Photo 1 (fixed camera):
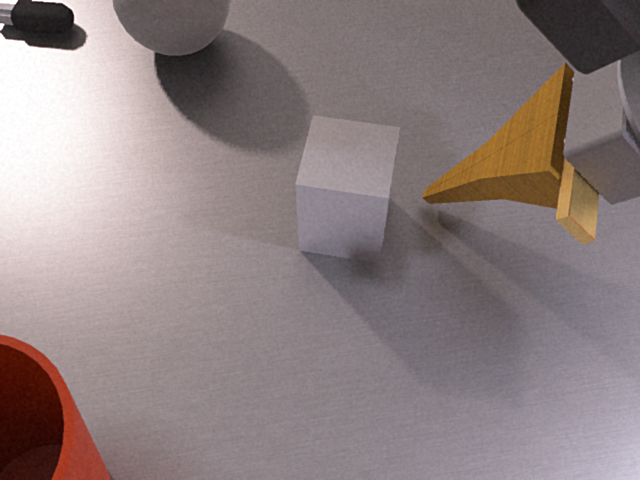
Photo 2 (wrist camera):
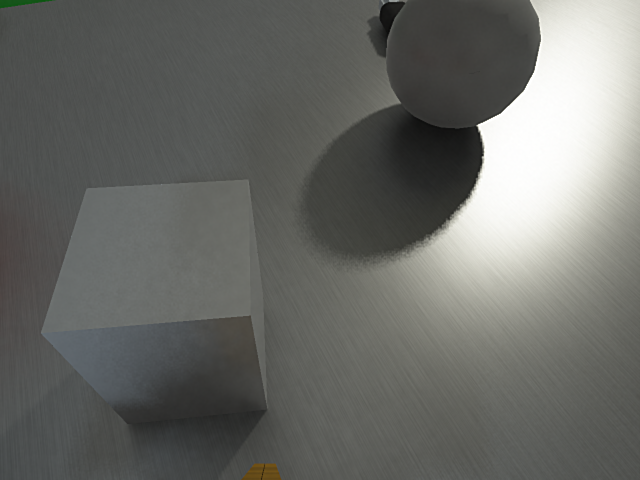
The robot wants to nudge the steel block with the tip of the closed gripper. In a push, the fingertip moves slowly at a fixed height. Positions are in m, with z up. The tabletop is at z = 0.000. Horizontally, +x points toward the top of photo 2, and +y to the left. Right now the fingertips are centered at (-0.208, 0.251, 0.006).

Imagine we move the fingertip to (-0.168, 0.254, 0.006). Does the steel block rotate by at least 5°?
Yes.

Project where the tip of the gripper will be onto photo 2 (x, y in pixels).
(268, 331)

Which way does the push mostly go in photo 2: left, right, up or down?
up

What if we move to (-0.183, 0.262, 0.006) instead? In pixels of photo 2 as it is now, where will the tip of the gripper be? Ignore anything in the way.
(235, 378)
